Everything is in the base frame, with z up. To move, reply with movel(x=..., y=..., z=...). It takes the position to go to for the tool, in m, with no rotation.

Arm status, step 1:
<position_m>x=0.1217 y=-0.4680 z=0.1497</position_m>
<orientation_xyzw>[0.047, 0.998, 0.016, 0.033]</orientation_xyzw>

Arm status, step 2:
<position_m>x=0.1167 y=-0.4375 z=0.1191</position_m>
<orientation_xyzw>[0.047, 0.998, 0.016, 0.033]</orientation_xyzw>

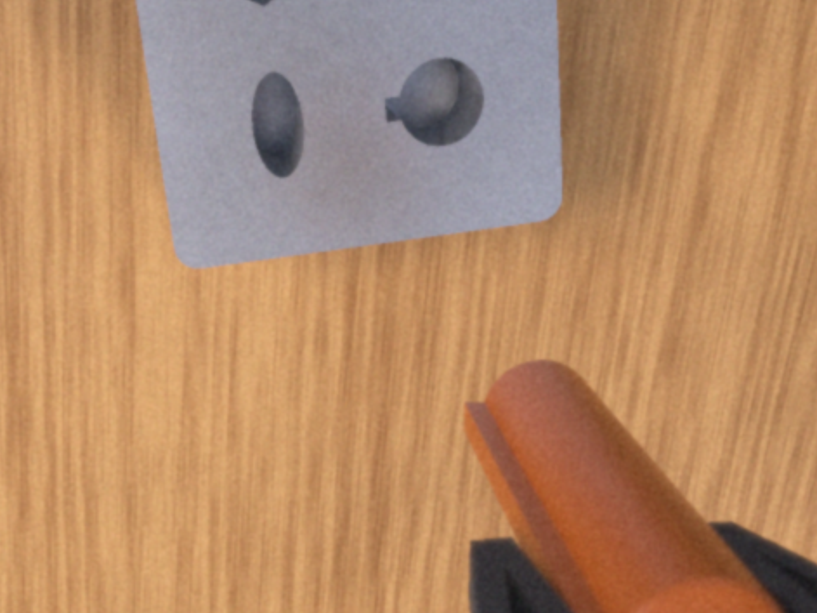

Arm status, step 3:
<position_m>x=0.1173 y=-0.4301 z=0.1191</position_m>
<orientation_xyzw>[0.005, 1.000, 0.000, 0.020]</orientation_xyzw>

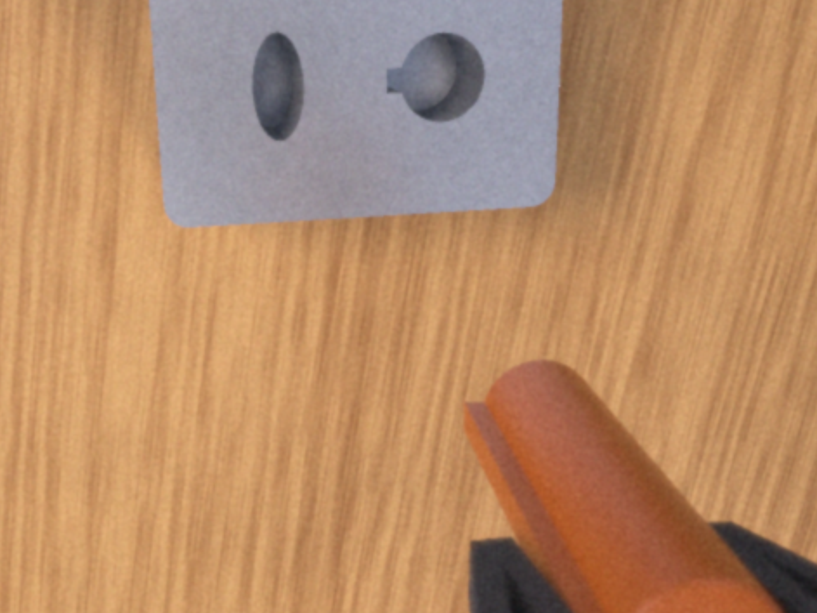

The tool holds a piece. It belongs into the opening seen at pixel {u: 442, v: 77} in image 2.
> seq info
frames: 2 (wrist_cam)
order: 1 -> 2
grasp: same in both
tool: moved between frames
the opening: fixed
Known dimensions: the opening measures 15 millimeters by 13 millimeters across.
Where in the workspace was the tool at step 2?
x=0.1167 y=-0.4375 z=0.1191
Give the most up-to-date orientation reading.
[0.005, 1.000, 0.000, 0.020]
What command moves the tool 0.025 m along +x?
movel(x=0.1423, y=-0.4301, z=0.1191)
